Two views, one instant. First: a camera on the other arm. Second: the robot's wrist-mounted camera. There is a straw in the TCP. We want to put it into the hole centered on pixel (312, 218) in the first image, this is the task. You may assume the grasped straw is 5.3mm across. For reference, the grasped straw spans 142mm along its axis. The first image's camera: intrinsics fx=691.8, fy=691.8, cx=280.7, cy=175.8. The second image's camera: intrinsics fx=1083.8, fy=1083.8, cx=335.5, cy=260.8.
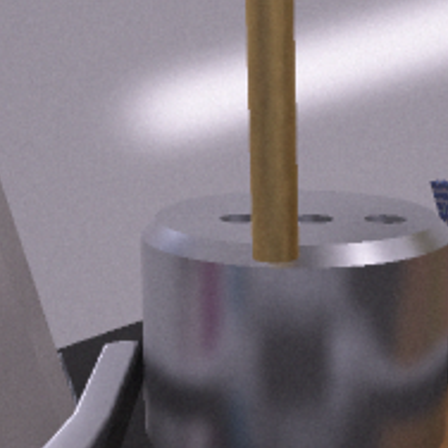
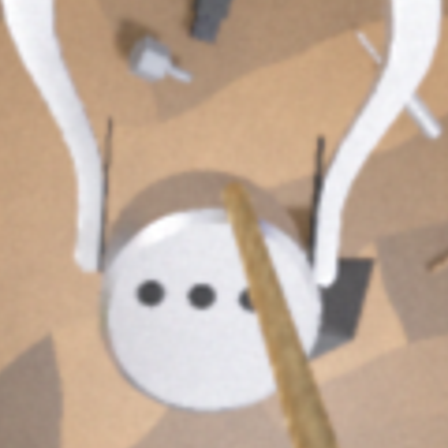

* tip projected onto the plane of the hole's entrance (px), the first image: (275, 258)
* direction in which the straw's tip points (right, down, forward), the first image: [0.02, 0.99, 0.13]
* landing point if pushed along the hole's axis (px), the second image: (235, 194)
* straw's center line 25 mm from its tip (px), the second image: (248, 236)
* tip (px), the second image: (235, 194)

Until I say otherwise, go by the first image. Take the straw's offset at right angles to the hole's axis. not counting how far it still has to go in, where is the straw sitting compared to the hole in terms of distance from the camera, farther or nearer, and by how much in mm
nearer, 23 mm

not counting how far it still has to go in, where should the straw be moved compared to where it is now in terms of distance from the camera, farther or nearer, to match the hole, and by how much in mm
farther, 23 mm
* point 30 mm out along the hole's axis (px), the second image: (209, 358)

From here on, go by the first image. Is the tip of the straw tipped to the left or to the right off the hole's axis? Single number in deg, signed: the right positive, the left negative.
1
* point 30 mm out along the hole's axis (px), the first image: (314, 9)
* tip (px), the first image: (275, 256)
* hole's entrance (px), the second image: (202, 296)
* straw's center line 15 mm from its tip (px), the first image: (272, 125)
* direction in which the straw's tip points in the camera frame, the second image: [-0.18, -0.36, 0.91]
